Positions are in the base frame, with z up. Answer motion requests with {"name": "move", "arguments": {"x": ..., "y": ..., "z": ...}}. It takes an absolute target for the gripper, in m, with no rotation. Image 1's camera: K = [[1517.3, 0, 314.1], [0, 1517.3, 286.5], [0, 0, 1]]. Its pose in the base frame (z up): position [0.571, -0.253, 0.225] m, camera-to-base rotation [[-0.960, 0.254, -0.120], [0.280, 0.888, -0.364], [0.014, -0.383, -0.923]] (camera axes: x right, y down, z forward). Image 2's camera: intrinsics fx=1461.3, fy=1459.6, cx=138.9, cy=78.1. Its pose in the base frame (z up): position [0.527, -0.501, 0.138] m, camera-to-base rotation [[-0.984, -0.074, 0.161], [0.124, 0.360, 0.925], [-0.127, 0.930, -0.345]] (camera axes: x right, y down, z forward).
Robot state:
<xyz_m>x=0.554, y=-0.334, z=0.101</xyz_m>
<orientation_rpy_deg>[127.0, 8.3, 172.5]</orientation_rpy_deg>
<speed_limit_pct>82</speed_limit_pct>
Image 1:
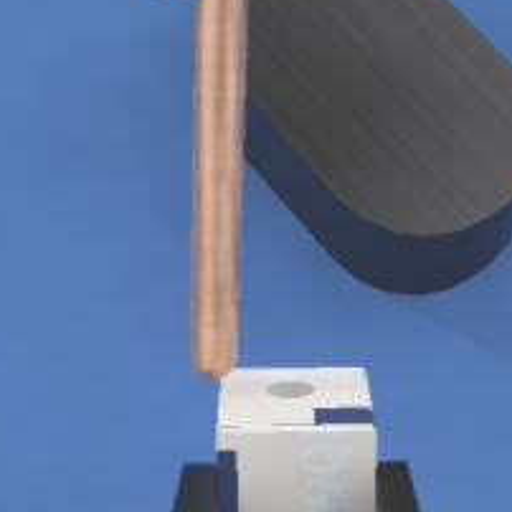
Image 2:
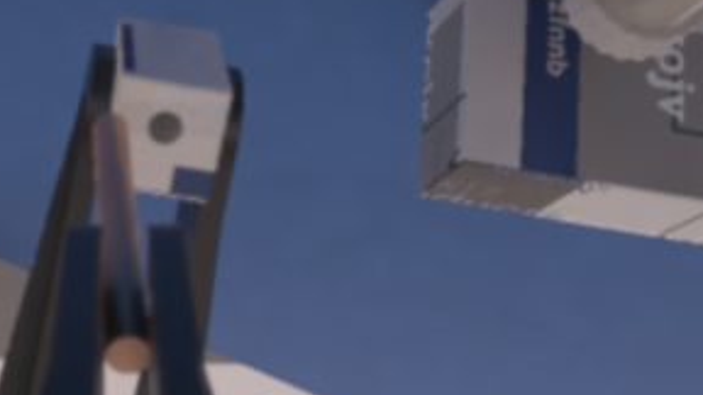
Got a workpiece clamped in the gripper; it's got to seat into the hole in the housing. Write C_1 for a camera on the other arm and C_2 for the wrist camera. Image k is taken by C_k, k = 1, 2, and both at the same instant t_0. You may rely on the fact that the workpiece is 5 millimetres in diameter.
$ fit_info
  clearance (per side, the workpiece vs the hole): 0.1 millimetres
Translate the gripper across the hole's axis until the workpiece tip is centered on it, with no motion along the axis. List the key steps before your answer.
Now at x=0.554, y=-0.334, z=0.101
Move by x=-0.008, y=0.002, z=0.000
x: 0.554 - 0.008 = 0.546
y: -0.334 + 0.002 = -0.332
z: 0.101 + 0.000 = 0.101
Answer: {"name": "move", "arguments": {"x": 0.546, "y": -0.332, "z": 0.101}}
